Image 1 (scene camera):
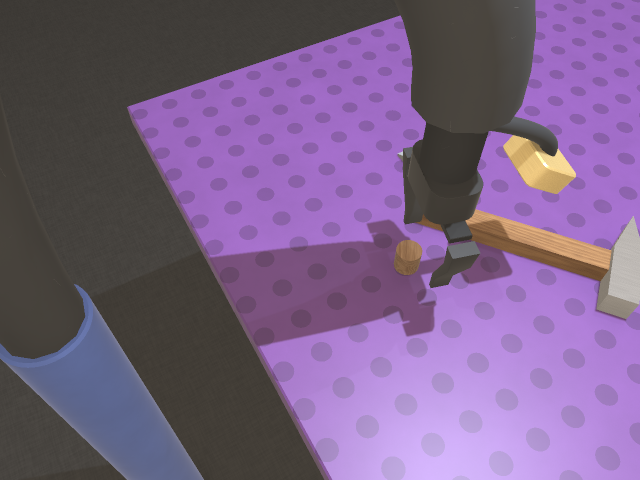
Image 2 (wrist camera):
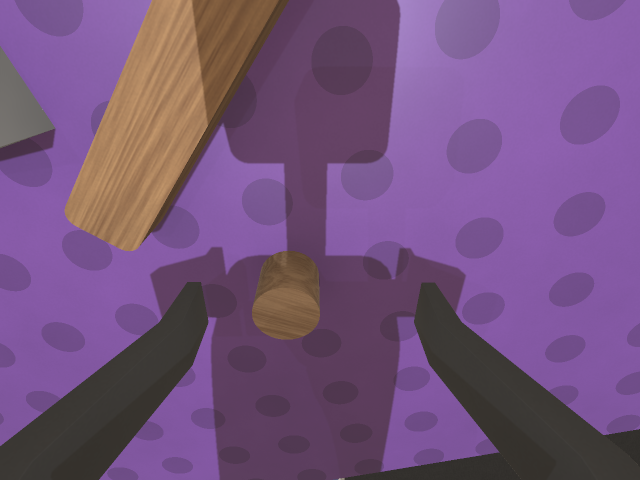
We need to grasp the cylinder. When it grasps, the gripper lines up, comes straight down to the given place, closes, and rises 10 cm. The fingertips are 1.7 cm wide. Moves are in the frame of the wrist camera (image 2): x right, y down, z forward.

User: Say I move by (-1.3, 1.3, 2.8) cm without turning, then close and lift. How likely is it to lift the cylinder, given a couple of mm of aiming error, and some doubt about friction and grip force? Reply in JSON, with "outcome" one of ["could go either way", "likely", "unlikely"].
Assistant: {"outcome": "could go either way"}

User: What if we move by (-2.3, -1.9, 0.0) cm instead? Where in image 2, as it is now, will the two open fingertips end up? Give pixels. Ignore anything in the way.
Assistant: (136, 247) and (349, 247)

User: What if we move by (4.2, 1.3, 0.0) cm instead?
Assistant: (328, 341) and (539, 340)
